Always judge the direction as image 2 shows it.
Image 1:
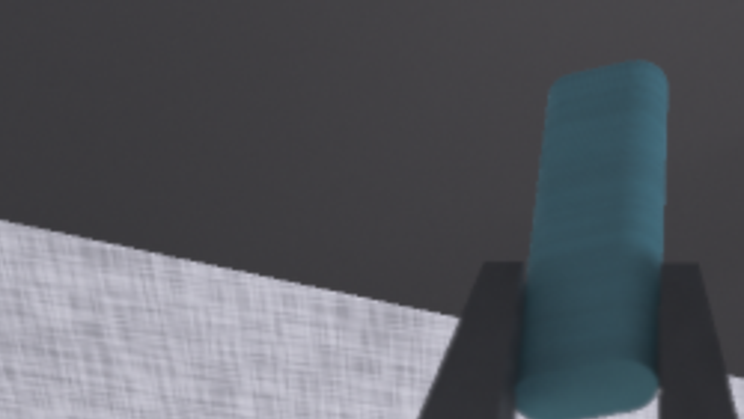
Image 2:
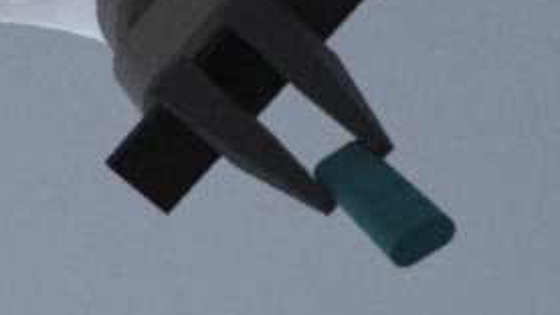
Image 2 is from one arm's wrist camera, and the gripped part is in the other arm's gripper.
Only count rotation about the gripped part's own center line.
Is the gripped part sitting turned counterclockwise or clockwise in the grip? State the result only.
clockwise
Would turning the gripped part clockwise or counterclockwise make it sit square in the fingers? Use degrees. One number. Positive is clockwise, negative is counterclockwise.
-15
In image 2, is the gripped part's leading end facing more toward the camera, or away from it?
toward
